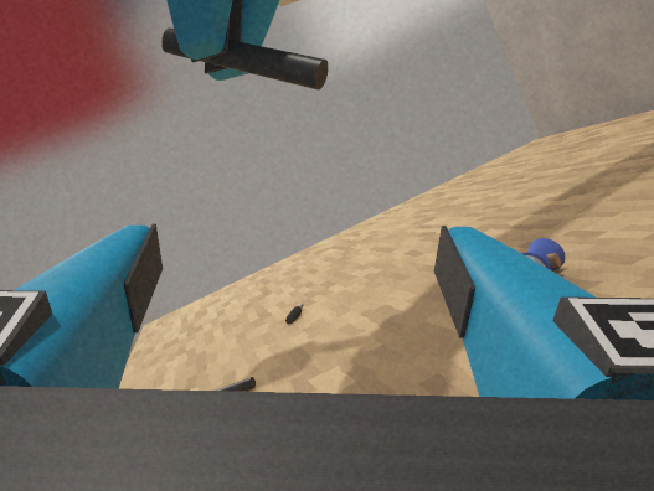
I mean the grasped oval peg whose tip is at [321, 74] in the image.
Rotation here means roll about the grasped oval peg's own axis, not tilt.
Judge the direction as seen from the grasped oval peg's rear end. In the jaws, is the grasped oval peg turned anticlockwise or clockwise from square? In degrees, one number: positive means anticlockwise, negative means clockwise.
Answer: -20

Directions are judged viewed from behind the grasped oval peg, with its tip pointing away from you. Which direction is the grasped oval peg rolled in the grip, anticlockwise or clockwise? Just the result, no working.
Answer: clockwise

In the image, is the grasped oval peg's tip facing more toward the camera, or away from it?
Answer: toward
